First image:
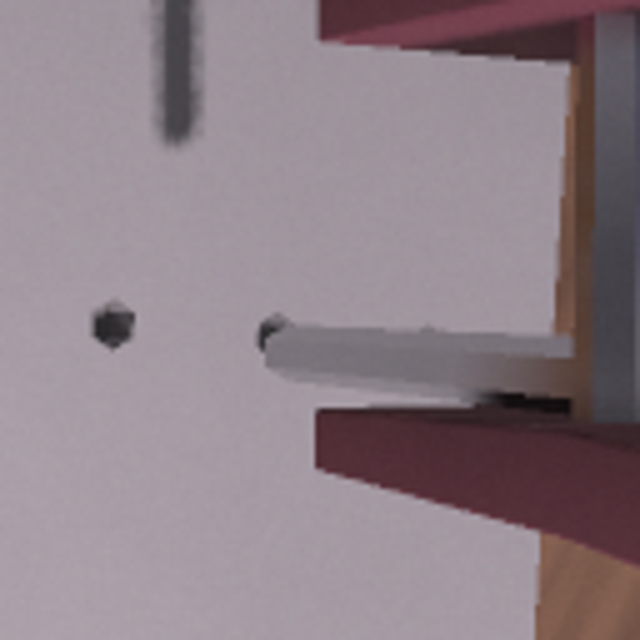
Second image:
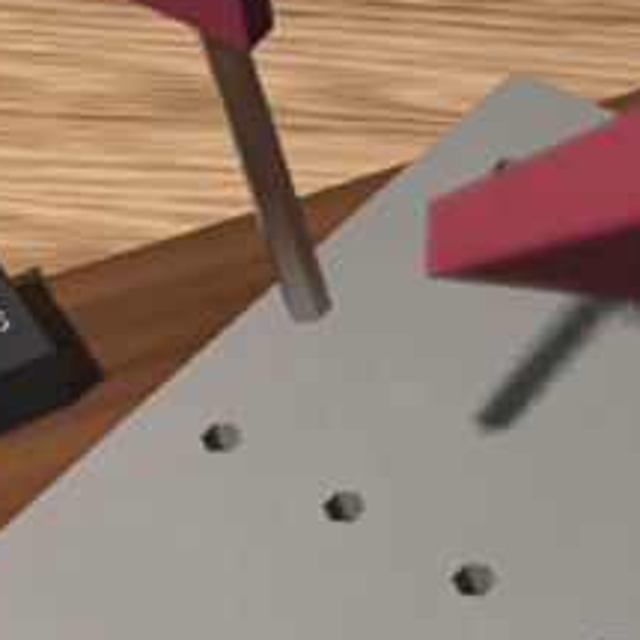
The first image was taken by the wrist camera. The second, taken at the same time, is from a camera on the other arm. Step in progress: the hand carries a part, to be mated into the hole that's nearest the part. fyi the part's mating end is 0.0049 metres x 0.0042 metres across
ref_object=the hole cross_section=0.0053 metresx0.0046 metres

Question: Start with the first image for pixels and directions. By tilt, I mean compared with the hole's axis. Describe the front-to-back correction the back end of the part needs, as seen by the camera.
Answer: Leaning away from the camera
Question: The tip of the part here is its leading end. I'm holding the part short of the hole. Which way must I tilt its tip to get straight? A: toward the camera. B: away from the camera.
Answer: A
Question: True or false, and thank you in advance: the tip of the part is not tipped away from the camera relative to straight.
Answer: False
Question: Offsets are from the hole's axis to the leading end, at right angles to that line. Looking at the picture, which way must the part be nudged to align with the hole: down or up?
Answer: Up
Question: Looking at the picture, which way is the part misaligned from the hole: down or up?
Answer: Down
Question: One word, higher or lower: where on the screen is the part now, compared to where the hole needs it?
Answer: lower
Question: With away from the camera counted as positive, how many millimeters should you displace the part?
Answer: -1.2 mm
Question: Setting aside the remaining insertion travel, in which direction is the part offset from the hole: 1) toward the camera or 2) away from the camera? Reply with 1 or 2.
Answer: 2
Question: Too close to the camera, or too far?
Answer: Too far.
